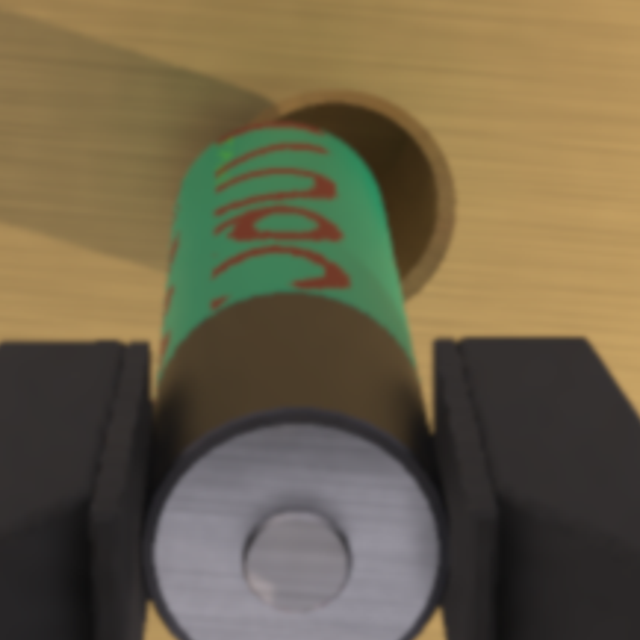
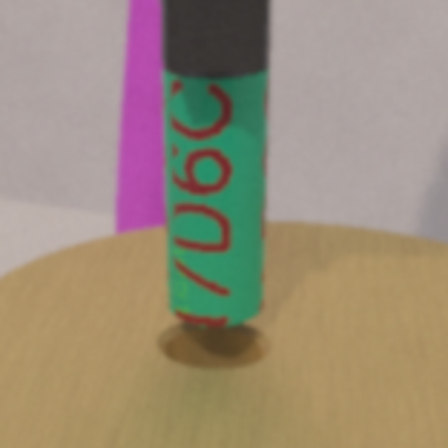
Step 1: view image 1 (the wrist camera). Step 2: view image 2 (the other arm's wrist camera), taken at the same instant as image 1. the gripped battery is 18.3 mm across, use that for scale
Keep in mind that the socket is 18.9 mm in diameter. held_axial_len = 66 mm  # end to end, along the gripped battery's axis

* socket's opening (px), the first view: (333, 209)
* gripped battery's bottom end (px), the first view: (278, 223)
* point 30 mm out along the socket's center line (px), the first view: (342, 311)
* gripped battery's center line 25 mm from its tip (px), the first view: (283, 321)
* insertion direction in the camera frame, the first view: [0.03, -0.30, 0.95]
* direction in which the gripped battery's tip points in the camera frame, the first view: [0.01, -0.33, 0.94]
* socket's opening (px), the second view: (213, 343)
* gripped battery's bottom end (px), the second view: (215, 306)
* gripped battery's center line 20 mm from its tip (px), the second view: (215, 205)
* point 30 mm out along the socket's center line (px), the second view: (220, 188)
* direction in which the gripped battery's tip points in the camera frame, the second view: [0.01, 0.85, 0.53]
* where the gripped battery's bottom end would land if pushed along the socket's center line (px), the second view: (214, 331)
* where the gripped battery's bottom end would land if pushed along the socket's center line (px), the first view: (278, 207)

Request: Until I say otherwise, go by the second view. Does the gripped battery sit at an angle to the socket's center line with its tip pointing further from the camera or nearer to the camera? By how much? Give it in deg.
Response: 1 deg further

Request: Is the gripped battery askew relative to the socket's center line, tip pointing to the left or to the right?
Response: right

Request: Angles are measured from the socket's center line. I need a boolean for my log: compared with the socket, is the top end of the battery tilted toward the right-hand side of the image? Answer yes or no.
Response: no

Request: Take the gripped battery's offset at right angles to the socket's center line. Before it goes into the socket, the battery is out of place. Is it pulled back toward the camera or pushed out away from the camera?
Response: Pushed out
